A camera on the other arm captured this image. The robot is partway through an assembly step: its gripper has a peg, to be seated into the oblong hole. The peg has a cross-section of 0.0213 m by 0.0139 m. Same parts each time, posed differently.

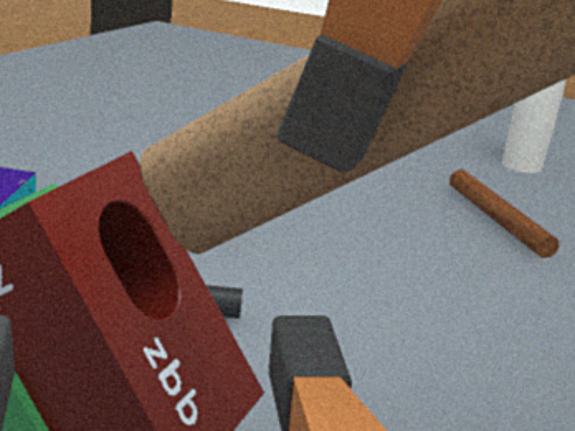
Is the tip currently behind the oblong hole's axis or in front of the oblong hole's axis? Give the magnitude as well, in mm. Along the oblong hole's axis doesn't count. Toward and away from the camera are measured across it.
1.1 mm in front

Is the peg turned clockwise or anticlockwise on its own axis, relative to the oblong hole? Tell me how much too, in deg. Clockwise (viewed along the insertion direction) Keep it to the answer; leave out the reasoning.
0 degrees

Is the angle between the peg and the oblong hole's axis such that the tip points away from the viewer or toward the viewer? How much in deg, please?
6 degrees toward
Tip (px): (171, 202)
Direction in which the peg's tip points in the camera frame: [-0.77, 0.40, 0.51]

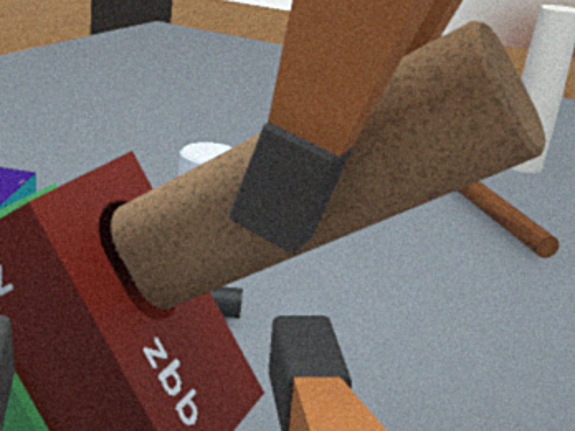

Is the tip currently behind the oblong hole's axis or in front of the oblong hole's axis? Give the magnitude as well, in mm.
0.0 mm

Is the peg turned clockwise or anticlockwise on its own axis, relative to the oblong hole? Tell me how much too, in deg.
0 degrees

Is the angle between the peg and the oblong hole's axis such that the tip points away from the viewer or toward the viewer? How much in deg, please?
0 degrees
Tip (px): (144, 258)
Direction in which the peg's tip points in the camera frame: [-0.72, 0.36, 0.60]

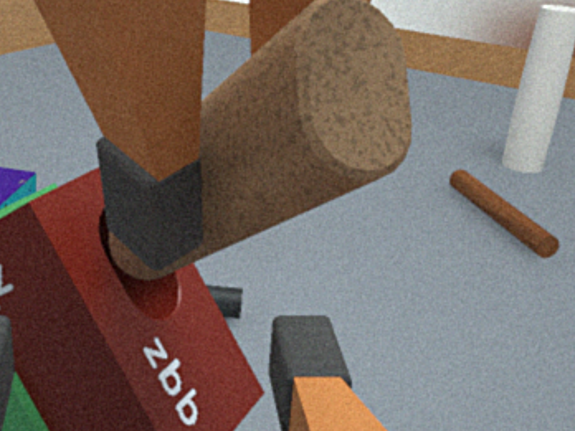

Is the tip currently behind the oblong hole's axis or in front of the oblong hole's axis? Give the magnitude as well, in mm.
2.2 mm in front

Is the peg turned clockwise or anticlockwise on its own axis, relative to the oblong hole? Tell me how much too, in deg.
32 degrees clockwise

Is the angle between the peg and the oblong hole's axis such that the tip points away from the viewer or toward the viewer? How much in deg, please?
31 degrees away
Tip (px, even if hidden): (143, 223)
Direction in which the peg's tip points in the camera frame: [-0.32, 0.20, 0.93]

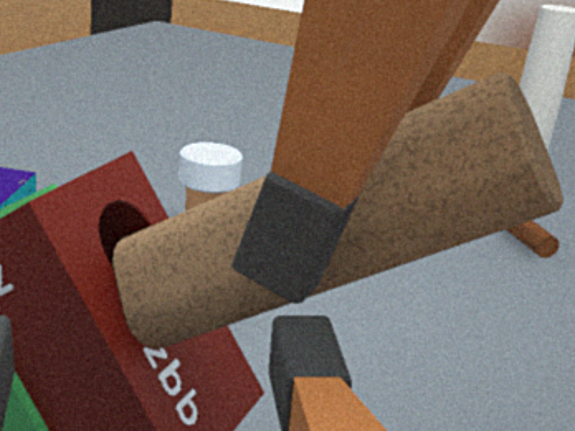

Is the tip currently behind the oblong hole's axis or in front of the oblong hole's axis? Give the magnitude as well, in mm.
5.8 mm in front

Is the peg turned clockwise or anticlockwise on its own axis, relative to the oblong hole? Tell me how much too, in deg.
24 degrees clockwise

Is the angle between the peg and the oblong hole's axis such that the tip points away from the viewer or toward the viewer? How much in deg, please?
5 degrees toward
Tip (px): (139, 294)
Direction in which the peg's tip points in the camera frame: [-0.77, 0.34, 0.53]

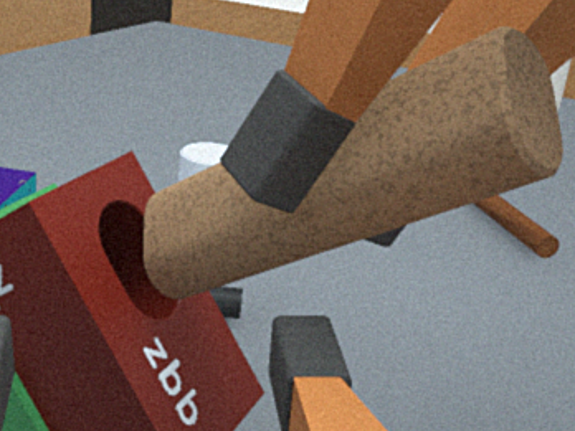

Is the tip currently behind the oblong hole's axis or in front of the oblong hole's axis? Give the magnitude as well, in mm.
2.5 mm behind

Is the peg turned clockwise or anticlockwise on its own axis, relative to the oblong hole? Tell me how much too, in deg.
39 degrees clockwise

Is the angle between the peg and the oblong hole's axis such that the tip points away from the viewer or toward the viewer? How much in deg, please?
10 degrees away
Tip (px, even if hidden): (169, 245)
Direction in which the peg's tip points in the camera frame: [-0.63, 0.27, 0.73]

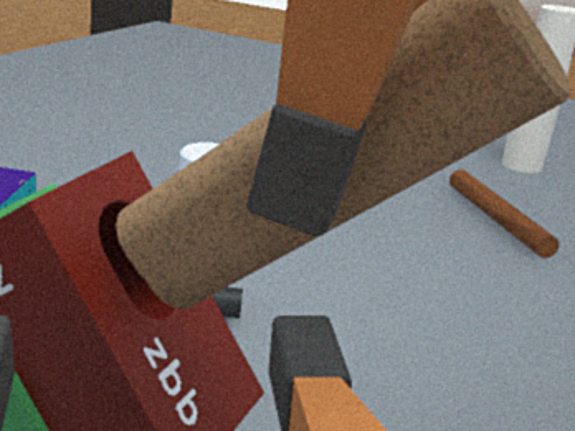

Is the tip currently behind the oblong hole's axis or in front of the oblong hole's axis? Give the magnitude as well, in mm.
5.2 mm in front

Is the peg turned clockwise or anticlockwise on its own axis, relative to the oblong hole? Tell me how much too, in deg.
7 degrees anticlockwise
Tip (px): (154, 259)
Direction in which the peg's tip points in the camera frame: [-0.68, 0.44, 0.58]

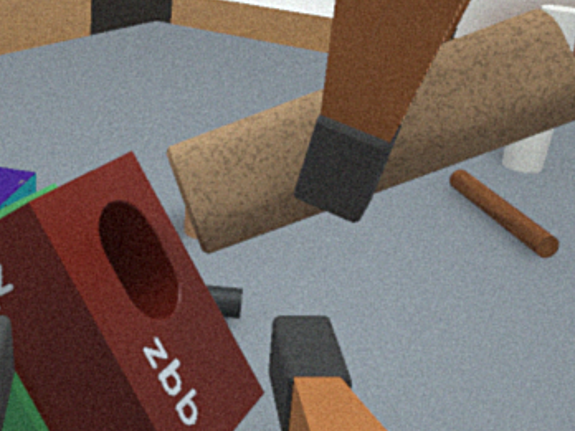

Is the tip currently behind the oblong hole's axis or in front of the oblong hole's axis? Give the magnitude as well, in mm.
3.9 mm behind

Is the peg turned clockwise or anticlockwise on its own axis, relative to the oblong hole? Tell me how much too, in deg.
16 degrees clockwise

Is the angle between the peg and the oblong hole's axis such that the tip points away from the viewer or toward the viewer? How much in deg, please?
33 degrees toward
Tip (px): (184, 202)
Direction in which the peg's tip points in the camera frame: [-0.94, 0.35, 0.07]

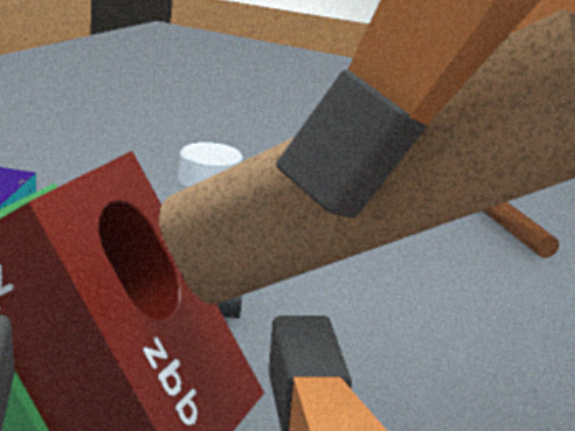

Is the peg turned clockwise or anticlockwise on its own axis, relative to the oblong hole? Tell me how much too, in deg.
0 degrees

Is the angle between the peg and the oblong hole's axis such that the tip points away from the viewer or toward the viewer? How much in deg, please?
2 degrees away
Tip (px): (192, 250)
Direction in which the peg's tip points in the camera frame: [-0.71, 0.32, 0.63]
